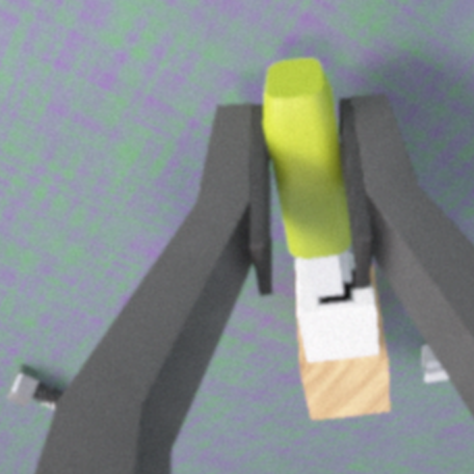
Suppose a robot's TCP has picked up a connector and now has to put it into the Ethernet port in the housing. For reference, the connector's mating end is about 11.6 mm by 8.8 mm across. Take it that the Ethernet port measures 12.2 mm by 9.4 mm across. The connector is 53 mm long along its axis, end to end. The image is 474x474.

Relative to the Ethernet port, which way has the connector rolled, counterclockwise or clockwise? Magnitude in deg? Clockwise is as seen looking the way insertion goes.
0°
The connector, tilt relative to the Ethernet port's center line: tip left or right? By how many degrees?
1° right
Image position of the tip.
[326, 276]
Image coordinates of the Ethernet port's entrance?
[334, 281]
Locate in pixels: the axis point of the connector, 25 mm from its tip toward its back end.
[313, 196]
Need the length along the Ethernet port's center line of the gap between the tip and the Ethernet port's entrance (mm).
2.3
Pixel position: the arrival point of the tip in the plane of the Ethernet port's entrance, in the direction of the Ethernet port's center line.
[327, 283]
